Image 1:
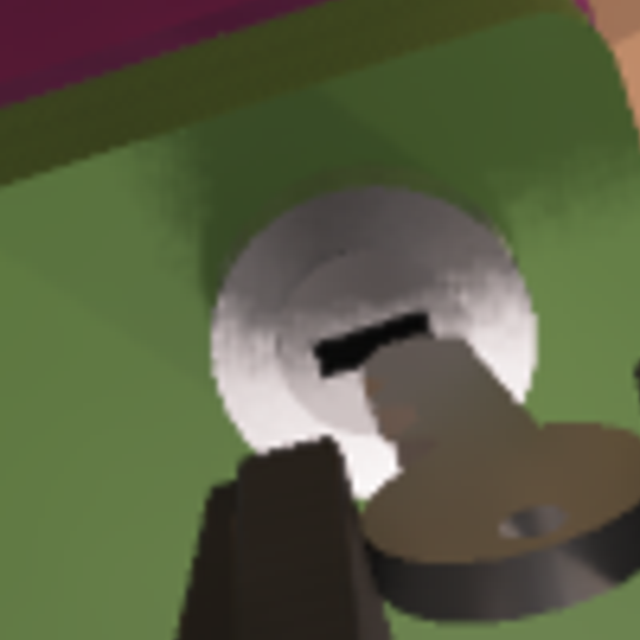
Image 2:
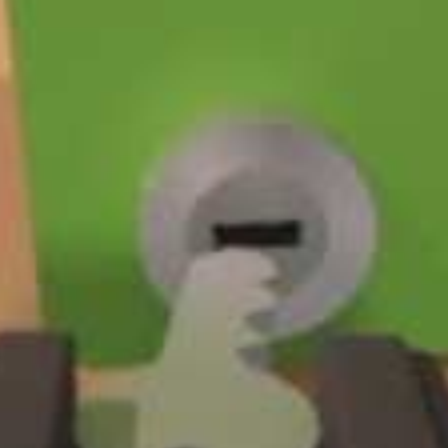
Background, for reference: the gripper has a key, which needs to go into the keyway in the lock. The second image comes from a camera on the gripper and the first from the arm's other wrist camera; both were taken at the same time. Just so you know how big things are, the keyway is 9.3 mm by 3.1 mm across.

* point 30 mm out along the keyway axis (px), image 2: (278, 386)
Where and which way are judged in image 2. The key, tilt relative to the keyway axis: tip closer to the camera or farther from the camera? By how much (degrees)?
1° farther
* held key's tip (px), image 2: (242, 261)
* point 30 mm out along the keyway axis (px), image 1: (398, 497)
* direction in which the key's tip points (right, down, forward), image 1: [-0.15, -0.13, 0.98]
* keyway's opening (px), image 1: (373, 343)
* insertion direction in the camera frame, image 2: [0.02, -0.35, 0.94]
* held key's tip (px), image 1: (401, 359)
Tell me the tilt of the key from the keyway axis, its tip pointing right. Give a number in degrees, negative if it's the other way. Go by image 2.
9
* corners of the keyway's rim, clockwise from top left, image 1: (310, 344), (425, 307), (437, 343), (322, 380)
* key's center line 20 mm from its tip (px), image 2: (216, 361)
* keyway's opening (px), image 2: (257, 235)
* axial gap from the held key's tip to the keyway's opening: 5.8 mm
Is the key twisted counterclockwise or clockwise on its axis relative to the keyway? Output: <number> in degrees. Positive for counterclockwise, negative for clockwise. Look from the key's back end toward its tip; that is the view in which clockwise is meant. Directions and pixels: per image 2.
-4
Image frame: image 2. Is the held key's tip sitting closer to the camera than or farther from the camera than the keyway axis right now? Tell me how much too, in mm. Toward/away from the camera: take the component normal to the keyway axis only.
0.0 mm
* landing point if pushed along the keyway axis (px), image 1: (396, 334)
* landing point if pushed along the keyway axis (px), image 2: (239, 237)
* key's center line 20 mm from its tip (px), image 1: (465, 449)
